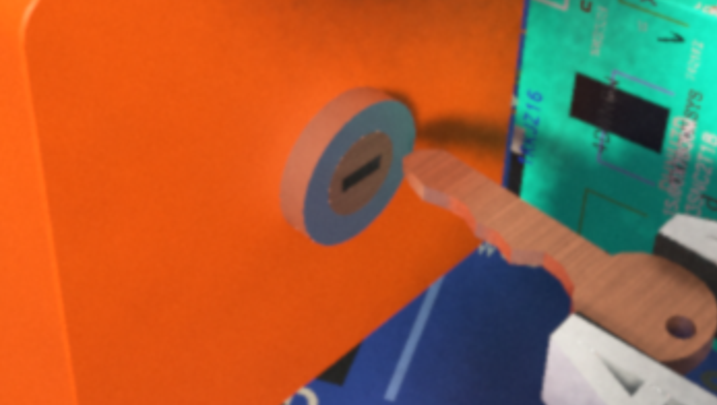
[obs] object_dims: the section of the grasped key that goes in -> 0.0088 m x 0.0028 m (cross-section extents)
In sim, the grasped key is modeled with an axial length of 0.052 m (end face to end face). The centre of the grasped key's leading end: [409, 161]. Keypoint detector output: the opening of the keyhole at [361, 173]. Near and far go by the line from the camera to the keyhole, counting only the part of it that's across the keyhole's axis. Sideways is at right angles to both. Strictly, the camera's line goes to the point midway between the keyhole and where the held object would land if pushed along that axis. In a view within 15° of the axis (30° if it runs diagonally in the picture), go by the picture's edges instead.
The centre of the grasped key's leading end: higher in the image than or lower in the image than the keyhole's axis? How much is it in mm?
higher, 5.5 mm
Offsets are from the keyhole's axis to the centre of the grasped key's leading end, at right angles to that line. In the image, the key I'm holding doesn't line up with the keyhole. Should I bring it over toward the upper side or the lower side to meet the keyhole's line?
lower
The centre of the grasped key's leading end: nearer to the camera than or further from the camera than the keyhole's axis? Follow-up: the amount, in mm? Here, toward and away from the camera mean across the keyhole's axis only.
nearer, 5.8 mm
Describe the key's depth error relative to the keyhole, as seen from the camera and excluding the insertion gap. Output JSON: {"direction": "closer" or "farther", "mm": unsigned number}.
{"direction": "closer", "mm": 5.8}
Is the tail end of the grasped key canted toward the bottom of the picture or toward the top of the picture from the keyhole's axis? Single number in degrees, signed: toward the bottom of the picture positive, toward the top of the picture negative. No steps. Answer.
+2
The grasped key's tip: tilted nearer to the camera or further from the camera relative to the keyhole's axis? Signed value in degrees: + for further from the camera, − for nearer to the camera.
+3
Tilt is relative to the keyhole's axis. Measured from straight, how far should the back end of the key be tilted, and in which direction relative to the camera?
3°, away from the camera
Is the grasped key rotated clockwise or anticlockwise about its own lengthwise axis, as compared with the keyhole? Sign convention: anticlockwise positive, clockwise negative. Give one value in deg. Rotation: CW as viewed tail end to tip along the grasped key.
+2
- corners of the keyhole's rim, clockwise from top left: [341, 179], [381, 153], [380, 168], [341, 194]
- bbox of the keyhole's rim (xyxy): [341, 153, 381, 194]
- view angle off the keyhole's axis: 59°
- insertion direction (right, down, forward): [-0.76, -0.40, 0.52]
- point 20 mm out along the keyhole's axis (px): [458, 234]
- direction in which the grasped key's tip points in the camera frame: [-0.72, -0.41, 0.56]
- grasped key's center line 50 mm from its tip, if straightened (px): [699, 336]
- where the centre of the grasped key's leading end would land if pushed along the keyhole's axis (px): [363, 133]
